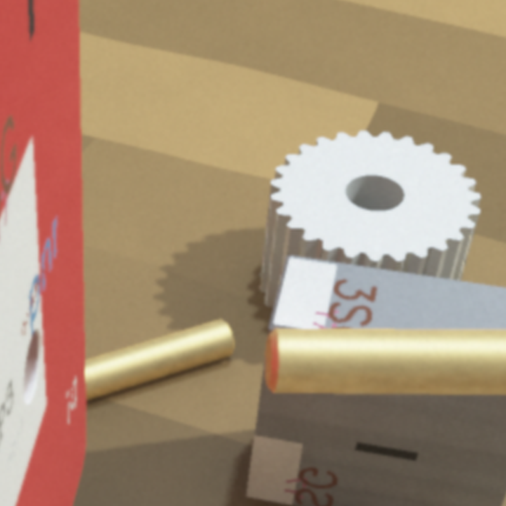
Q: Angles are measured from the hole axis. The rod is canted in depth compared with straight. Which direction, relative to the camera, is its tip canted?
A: Toward the camera
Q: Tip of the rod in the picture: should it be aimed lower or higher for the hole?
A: higher
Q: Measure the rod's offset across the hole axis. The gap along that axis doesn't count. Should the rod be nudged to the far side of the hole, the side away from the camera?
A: No
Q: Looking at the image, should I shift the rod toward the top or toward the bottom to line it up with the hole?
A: Shift it toward the bottom of the image.
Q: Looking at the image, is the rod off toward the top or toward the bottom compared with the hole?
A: It's off toward the top of the image.
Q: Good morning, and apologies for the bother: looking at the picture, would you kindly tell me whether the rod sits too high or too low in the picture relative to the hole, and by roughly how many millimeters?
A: Too high, by 4 mm
